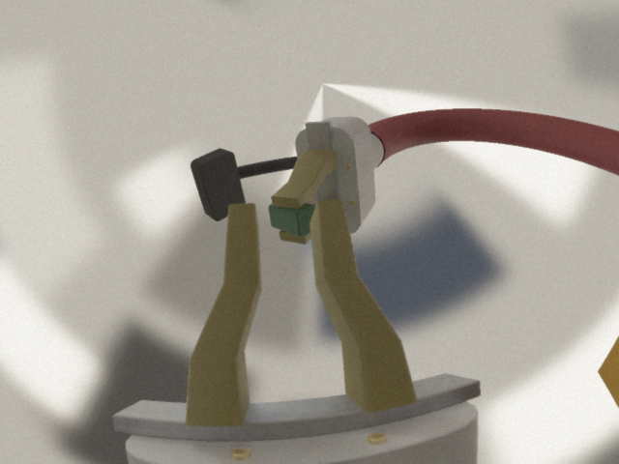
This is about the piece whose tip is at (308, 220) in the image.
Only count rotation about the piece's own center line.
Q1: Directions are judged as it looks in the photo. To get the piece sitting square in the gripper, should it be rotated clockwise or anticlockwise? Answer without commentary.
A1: anticlockwise
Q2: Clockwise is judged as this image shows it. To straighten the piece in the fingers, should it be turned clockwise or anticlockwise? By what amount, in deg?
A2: anticlockwise, 7°
